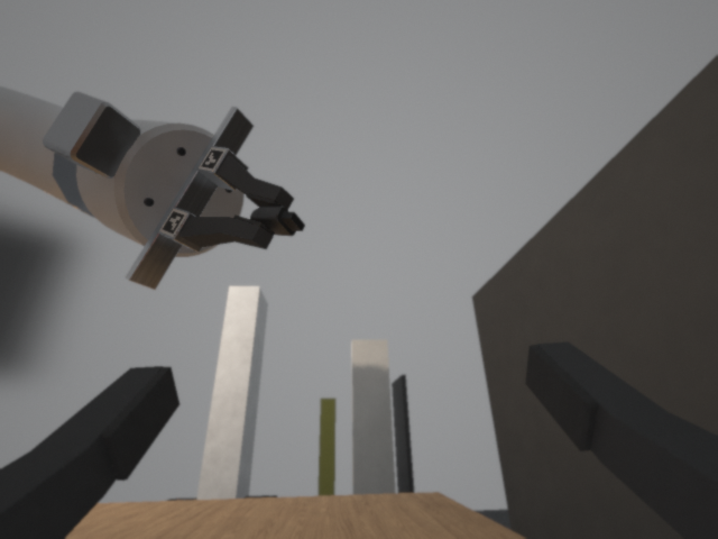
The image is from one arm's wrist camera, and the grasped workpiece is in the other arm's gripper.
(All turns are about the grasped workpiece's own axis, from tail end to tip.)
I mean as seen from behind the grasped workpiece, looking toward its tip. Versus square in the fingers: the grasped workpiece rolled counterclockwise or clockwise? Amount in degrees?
counterclockwise, 8 degrees
